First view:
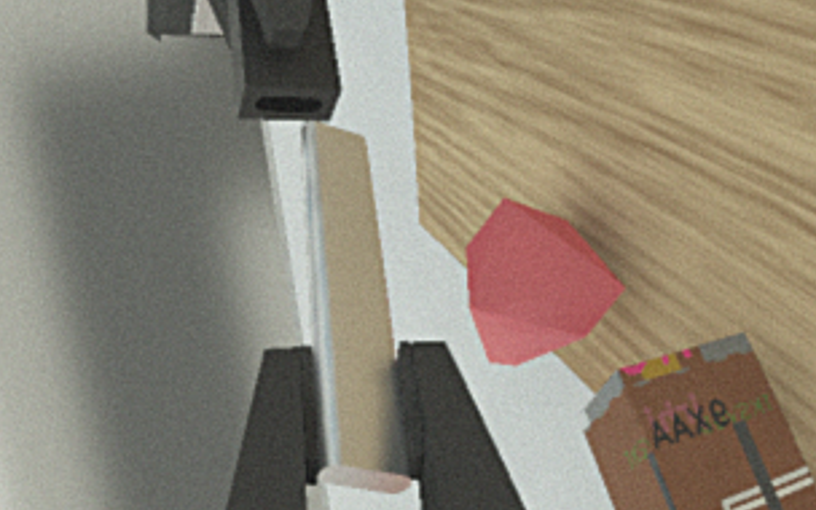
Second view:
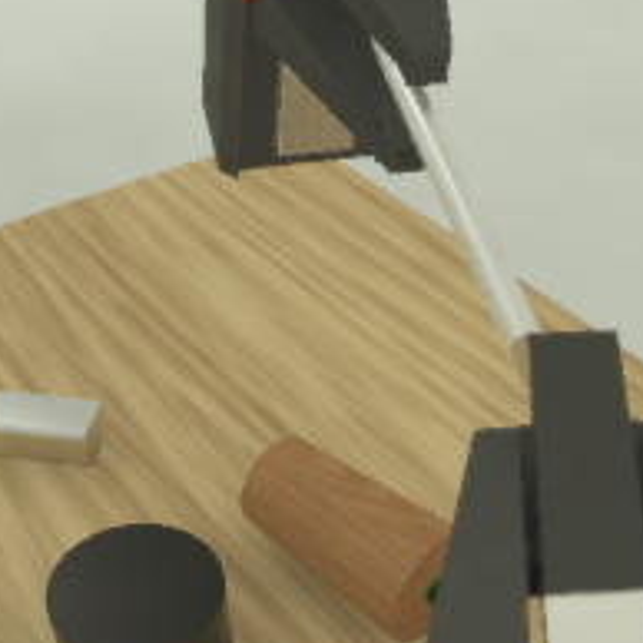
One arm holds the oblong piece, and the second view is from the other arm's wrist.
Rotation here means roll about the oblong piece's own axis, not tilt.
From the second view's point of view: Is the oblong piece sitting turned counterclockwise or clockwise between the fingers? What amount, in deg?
22° counterclockwise

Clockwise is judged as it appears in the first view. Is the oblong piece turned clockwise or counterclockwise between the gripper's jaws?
clockwise

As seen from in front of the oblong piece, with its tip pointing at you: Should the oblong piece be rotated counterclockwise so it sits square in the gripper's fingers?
no

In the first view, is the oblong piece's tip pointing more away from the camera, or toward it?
away

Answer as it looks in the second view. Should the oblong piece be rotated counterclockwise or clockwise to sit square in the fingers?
clockwise
